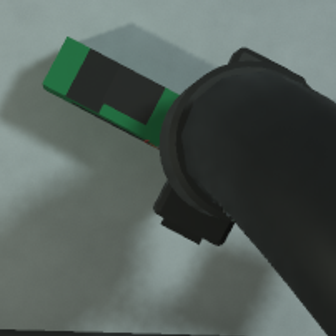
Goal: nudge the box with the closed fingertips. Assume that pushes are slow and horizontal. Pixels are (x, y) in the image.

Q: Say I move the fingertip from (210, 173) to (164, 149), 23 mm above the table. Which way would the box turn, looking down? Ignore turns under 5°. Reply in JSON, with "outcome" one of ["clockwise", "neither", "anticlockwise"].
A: {"outcome": "neither"}
